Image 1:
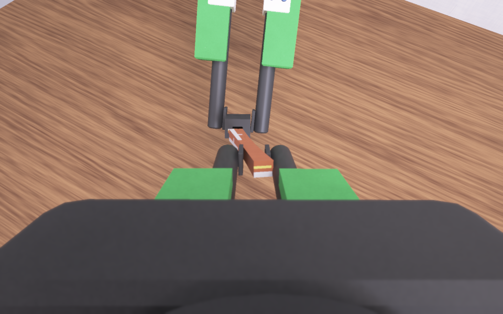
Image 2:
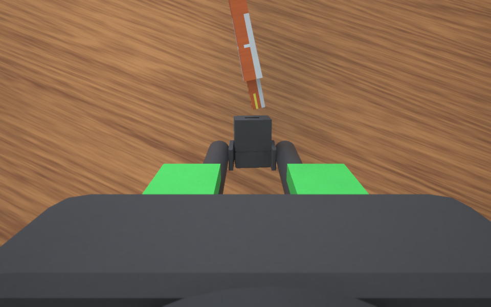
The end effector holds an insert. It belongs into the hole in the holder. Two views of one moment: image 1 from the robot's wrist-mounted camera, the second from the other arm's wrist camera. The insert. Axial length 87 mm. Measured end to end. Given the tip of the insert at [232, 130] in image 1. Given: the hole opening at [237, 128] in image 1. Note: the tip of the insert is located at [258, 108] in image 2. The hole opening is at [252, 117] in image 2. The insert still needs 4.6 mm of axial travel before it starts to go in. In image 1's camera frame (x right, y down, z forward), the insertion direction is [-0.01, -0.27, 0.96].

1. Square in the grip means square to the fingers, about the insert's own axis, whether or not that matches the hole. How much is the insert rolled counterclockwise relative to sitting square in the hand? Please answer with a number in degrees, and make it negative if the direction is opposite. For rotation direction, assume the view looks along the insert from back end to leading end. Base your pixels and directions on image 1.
0

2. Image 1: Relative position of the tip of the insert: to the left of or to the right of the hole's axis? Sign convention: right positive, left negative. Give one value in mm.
-3

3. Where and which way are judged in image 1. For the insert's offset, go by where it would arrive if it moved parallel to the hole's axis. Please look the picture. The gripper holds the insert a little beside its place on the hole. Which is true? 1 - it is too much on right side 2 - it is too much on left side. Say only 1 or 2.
2

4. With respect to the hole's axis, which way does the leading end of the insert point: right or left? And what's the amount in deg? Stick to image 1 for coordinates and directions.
Left, 12°

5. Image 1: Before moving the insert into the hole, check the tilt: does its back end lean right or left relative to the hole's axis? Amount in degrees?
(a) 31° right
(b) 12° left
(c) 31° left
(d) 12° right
d
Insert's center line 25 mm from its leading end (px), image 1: [238, 138]
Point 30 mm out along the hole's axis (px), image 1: [235, 138]
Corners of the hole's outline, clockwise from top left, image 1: [232, 126], [242, 126], [242, 131], [232, 131]
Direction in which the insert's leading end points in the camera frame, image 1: [-0.21, -0.26, 0.94]
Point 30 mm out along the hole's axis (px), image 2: [252, 54]
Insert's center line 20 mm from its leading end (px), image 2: [250, 66]
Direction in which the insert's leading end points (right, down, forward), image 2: [0.20, 0.94, 0.28]
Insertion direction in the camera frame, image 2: [0.00, 0.96, 0.26]
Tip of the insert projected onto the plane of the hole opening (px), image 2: [258, 117]
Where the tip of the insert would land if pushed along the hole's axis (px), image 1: [232, 129]
